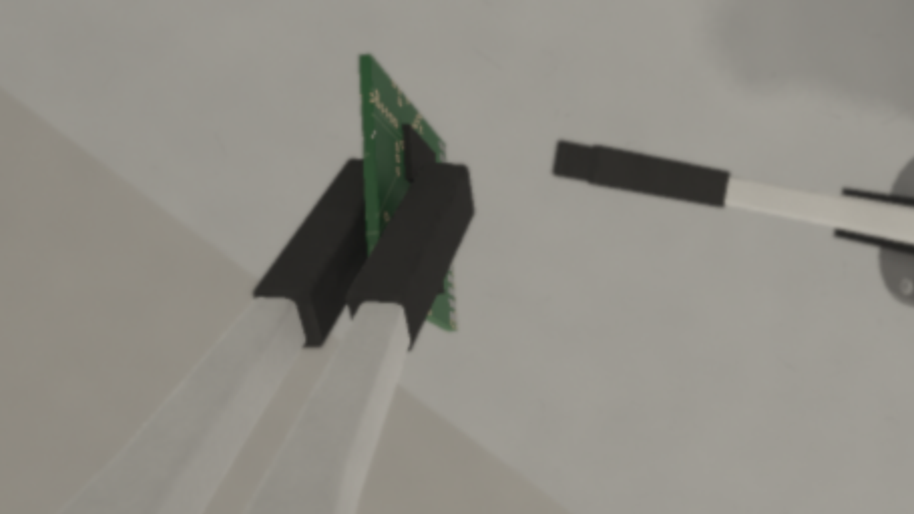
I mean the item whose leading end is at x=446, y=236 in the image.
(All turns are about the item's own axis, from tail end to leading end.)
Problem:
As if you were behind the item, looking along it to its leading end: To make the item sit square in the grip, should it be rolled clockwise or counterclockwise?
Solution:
clockwise
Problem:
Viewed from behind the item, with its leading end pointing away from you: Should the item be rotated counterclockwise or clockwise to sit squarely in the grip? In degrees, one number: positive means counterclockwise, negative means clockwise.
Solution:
-9
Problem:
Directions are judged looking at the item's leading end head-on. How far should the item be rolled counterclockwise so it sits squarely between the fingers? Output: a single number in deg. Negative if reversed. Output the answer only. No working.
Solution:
9
